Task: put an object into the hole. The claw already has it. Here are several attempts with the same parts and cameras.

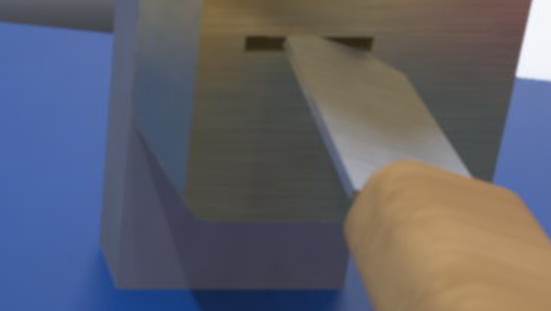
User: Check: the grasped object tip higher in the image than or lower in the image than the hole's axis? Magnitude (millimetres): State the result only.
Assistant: 0.1 mm higher

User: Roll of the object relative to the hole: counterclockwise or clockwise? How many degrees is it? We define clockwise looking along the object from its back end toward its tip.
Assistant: 15.6 degrees clockwise

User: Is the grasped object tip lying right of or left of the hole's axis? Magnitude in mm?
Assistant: 4.3 mm right

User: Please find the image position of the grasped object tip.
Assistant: (335, 44)

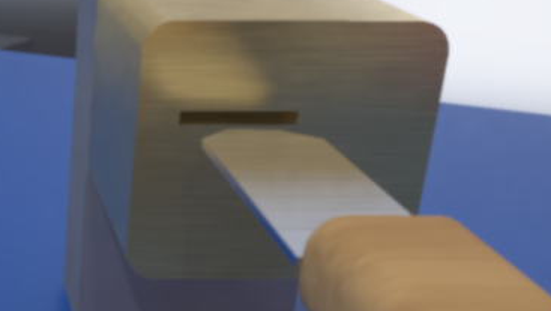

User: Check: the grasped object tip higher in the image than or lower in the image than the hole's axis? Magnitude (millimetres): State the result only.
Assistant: 0.0 mm

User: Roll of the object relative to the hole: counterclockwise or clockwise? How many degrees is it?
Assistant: 0.0 degrees

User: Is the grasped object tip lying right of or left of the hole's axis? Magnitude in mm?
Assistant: 0.0 mm

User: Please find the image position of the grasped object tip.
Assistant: (251, 131)

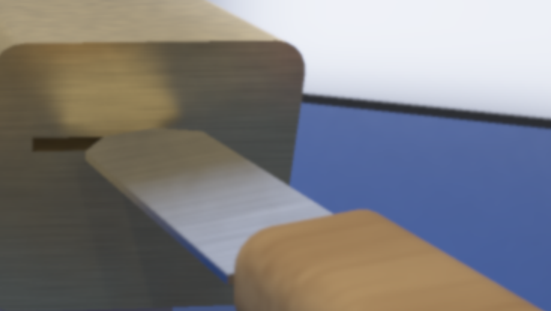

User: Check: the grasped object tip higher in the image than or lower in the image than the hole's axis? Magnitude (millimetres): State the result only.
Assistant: 1.7 mm higher

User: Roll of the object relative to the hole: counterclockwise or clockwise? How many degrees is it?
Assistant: 7.1 degrees counterclockwise

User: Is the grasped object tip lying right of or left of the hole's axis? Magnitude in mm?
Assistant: 6.1 mm right

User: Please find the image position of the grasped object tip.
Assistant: (128, 134)

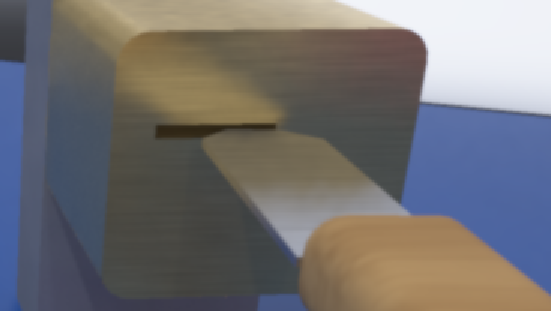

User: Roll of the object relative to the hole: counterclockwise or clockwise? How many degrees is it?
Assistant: 0.0 degrees

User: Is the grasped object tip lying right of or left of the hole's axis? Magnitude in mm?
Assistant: 6.4 mm right

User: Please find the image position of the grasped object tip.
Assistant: (251, 131)

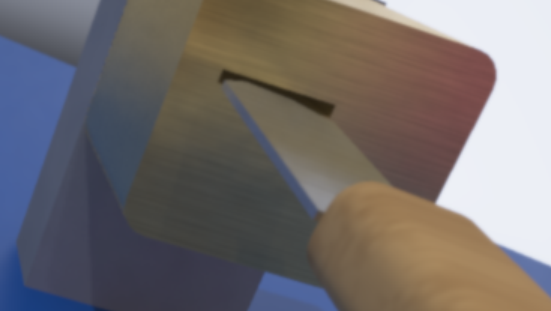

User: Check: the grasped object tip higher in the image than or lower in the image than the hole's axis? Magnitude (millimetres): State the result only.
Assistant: 1.2 mm higher

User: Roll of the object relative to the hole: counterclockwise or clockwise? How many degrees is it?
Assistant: 3.5 degrees clockwise

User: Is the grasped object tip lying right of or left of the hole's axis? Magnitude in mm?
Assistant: 3.0 mm left

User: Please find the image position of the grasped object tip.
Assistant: (267, 92)

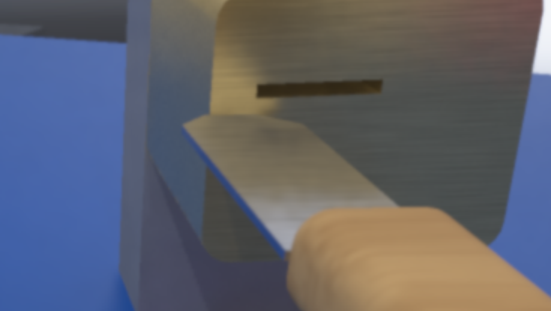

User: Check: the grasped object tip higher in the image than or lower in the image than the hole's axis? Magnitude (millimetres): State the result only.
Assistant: 4.8 mm lower

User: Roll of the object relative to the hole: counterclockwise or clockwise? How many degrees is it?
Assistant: 2.4 degrees clockwise

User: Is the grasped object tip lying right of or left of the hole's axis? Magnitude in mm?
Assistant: 15.4 mm left

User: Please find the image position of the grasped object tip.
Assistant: (230, 116)

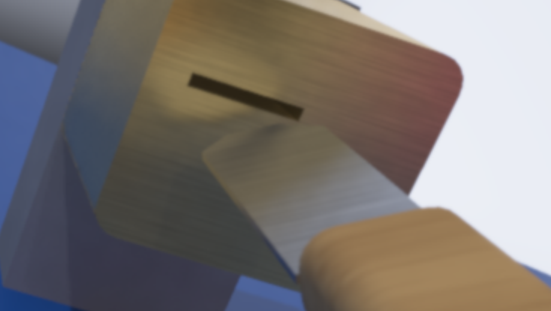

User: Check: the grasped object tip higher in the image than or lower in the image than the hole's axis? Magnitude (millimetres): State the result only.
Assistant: 4.8 mm lower

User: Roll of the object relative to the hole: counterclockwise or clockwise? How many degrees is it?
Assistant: 29.8 degrees counterclockwise

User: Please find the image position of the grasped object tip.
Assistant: (251, 131)

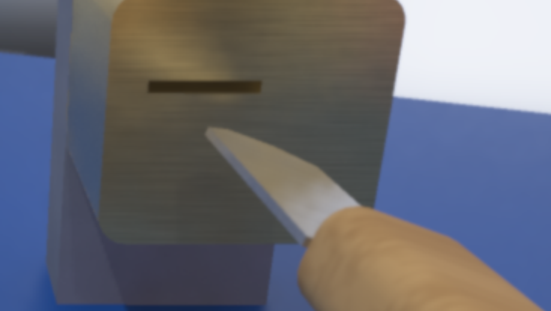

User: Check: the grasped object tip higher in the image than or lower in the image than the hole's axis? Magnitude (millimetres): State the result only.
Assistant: 5.0 mm lower

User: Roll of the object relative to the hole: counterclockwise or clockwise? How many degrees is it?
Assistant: 19.4 degrees clockwise

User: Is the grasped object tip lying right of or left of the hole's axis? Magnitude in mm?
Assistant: 4.2 mm right

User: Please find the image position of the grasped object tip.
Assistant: (250, 139)
